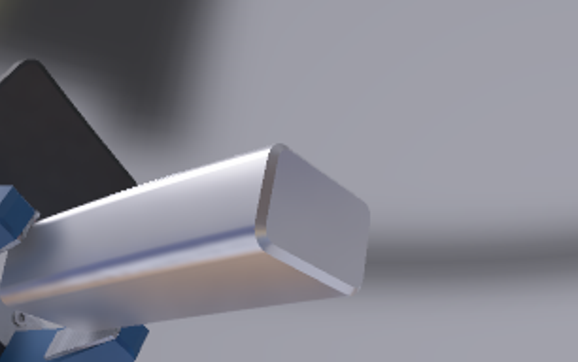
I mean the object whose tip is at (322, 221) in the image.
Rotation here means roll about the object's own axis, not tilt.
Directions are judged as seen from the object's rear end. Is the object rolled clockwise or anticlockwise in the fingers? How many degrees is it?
24 degrees clockwise
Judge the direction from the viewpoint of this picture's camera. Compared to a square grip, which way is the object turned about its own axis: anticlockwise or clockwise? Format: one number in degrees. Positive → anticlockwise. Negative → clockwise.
24
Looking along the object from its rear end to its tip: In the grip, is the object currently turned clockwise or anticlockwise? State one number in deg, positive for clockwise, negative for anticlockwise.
24
